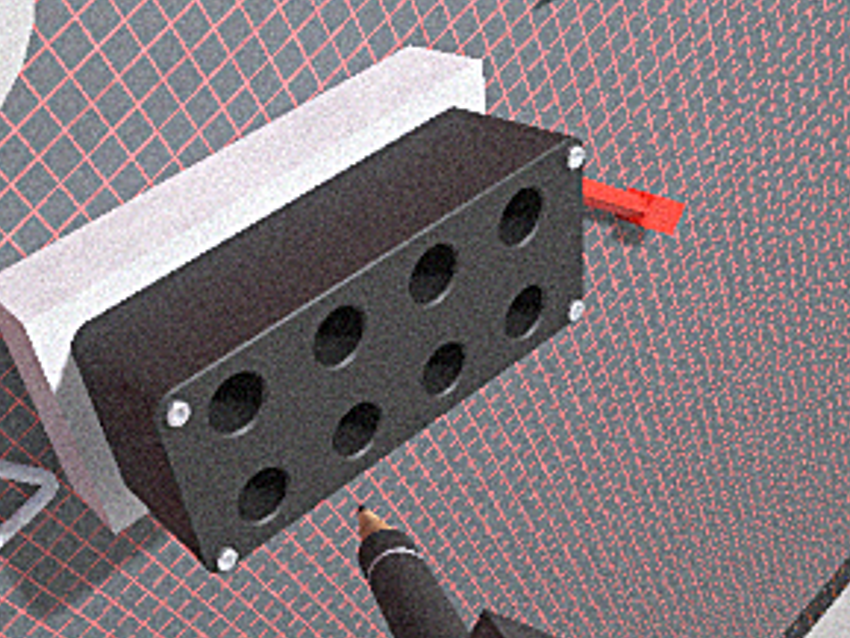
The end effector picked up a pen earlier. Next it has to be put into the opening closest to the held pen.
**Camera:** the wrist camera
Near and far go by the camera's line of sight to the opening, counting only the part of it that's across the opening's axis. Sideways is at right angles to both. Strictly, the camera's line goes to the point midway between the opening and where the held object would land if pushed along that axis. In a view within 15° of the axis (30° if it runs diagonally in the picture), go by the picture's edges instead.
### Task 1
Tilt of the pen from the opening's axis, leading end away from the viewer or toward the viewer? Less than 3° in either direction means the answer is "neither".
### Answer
Away

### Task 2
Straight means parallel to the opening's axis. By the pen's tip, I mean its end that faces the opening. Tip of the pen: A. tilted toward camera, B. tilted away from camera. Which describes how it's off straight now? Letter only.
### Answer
B

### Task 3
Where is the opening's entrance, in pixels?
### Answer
[238, 404]

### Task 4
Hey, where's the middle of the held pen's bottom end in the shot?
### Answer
[359, 505]

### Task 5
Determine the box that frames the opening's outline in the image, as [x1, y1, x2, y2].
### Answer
[210, 373, 265, 435]

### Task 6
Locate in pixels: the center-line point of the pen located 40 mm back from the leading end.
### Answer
[415, 608]

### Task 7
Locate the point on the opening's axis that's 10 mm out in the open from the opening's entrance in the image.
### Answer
[264, 424]

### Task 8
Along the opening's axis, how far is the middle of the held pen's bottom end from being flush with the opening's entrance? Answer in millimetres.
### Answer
41 mm

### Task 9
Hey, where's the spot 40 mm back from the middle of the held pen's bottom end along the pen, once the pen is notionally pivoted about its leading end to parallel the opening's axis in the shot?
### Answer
[528, 634]

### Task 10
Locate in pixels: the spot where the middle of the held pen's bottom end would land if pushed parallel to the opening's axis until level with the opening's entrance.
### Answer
[236, 412]
